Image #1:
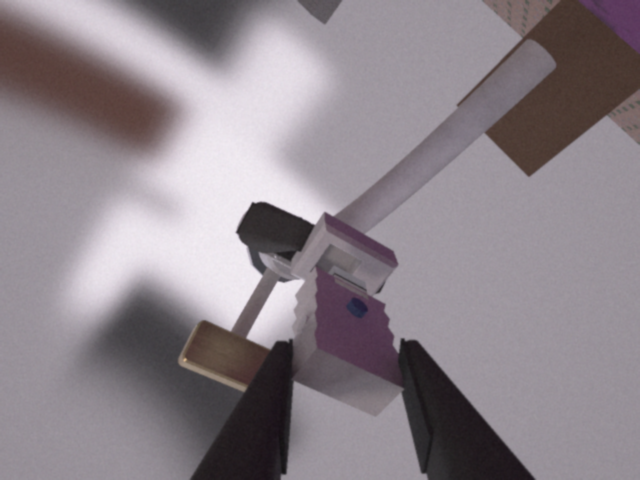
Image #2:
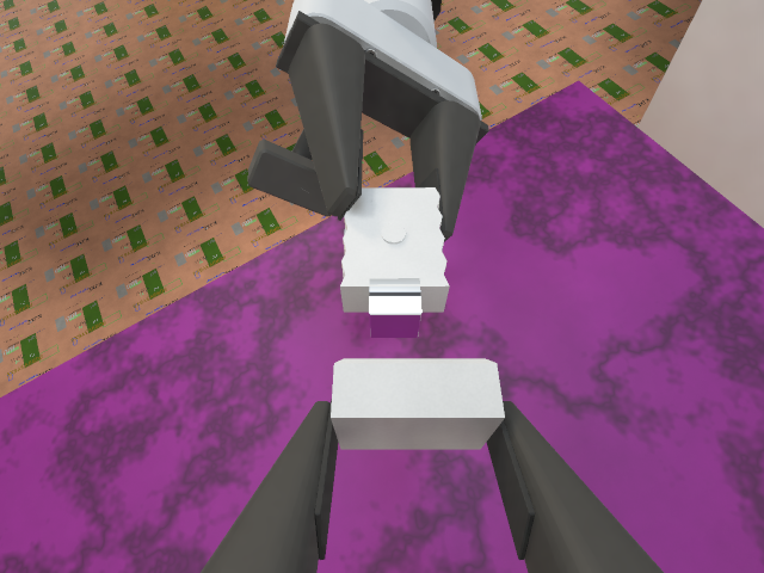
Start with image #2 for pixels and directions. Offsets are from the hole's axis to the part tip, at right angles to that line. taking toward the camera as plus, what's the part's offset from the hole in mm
-0.8 mm
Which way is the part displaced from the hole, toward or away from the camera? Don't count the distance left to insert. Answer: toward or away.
away
